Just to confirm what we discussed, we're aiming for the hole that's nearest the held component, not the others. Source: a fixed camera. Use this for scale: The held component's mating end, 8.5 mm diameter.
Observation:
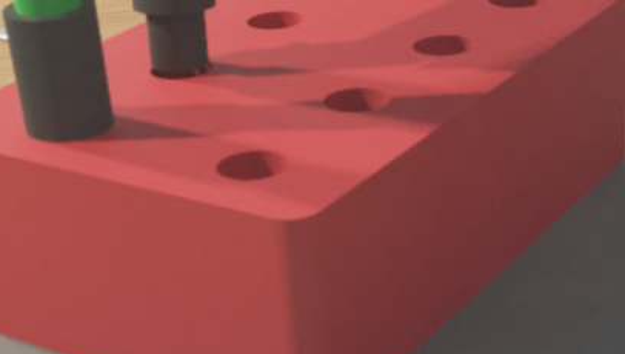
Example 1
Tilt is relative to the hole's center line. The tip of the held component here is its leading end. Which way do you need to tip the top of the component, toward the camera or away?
toward

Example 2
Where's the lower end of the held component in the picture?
(180, 65)

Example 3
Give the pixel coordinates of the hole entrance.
(181, 68)

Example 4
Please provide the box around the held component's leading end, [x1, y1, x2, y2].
[152, 58, 207, 72]

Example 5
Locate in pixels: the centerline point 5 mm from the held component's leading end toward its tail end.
(177, 30)

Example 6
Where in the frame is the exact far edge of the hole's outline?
(179, 58)

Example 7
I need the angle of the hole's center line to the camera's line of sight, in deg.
71°

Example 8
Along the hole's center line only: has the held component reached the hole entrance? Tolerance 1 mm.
yes

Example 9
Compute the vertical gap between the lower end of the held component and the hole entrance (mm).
0.5 mm

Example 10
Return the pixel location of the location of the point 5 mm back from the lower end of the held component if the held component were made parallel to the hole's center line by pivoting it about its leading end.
(175, 31)

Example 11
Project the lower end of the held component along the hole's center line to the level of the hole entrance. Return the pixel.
(180, 68)
